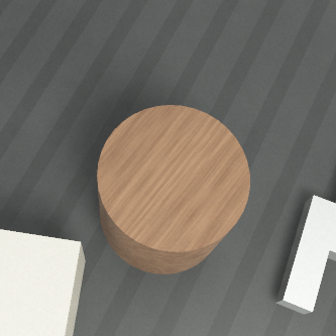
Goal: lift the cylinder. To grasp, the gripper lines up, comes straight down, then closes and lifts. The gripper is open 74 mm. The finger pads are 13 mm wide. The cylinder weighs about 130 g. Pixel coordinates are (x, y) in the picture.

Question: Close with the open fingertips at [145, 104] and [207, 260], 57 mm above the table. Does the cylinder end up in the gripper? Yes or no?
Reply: Yes
